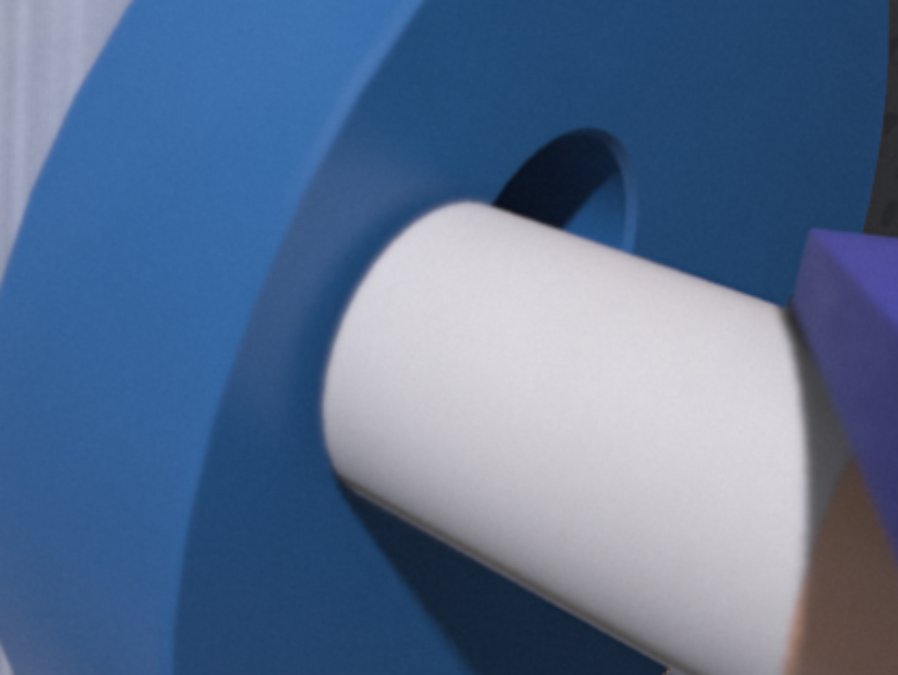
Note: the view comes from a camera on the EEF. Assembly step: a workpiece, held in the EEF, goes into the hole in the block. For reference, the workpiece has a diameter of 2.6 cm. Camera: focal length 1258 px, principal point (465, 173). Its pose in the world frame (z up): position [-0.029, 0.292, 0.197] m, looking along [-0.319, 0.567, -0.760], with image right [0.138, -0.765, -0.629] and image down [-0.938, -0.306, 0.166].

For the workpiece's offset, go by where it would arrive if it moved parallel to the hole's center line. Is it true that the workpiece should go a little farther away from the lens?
Yes
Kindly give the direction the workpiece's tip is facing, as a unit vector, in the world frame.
[-0.05, 1.00, 0.00]
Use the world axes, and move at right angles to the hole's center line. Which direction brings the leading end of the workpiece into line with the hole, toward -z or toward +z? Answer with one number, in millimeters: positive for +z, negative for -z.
-19.4
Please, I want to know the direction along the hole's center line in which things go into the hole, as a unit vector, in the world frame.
[0.00, 1.00, 0.00]
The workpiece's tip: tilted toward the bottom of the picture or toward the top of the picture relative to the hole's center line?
down
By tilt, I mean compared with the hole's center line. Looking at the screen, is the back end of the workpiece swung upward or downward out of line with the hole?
upward
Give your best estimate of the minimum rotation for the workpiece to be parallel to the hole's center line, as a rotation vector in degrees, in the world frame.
[0, 0, -3]
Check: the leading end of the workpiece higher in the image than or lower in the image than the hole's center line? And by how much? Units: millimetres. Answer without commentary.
10.2 mm lower
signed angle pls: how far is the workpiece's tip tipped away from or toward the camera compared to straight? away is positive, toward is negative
+2°
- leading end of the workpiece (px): (431, 350)
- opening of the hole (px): (549, 279)
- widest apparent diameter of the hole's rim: 301 px
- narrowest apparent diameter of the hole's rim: 147 px
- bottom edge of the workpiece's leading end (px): (369, 496)
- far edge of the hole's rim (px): (607, 312)
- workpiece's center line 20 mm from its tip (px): (634, 441)
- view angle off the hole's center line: 61°
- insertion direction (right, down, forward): [-0.77, -0.31, 0.57]
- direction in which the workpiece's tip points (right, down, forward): [-0.77, -0.26, 0.58]
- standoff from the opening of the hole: 1.9 mm
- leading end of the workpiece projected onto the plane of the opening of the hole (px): (415, 342)
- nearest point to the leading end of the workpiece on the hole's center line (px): (565, 286)
